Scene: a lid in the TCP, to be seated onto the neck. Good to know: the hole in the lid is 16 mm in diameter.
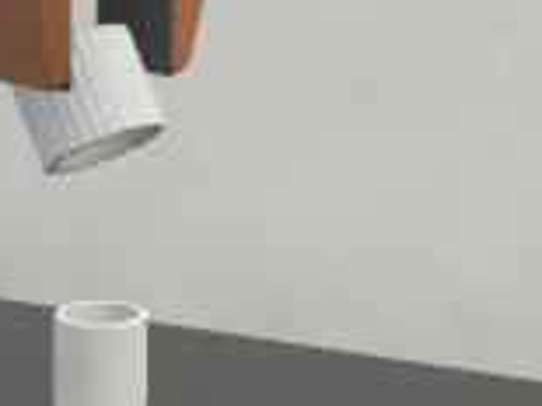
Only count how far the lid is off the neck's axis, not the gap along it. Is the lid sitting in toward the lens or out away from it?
out

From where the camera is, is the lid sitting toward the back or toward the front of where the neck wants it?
back

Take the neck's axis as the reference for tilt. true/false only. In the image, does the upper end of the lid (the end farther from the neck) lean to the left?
true

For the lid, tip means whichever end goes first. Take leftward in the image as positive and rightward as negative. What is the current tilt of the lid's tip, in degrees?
-22°

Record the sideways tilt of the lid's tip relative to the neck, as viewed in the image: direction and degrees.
Right, 22°

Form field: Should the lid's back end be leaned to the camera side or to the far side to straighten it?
The back end should be leaned 25° to the camera side.

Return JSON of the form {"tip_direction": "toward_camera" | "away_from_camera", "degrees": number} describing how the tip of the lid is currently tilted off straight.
{"tip_direction": "toward_camera", "degrees": 25}

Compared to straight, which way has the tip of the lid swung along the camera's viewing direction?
Toward the camera
